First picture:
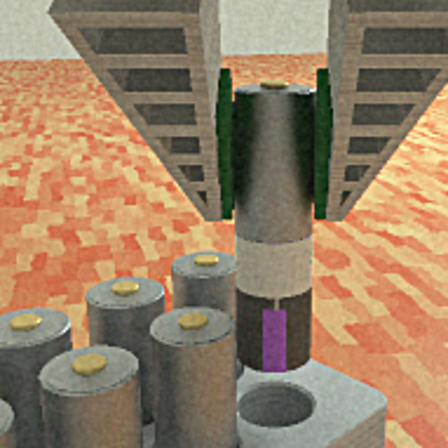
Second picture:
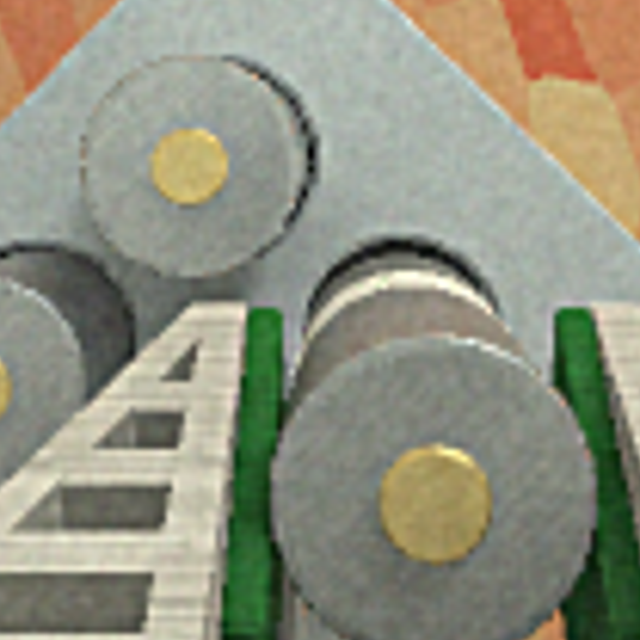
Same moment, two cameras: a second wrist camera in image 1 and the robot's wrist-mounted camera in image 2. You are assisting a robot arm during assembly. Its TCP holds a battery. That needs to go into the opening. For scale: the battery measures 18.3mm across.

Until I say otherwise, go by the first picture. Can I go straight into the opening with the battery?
Yes. It's lined up and straight, so push it straight in.
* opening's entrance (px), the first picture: (274,402)
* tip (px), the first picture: (273,354)
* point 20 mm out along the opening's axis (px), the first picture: (275,329)
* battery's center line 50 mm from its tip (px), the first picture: (274,154)
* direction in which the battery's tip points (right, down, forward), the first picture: [0.00, 0.97, 0.25]
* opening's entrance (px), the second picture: (399,339)
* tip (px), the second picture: (400,356)
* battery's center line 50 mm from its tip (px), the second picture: (423,454)
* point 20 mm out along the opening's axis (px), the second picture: (406,365)
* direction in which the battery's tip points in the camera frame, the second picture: [0.00, 0.06, 1.00]
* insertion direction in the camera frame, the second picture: [0.00, 0.06, 1.00]
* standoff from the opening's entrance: 13.2 mm
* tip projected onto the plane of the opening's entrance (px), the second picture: (396,339)
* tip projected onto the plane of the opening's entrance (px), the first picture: (273,403)
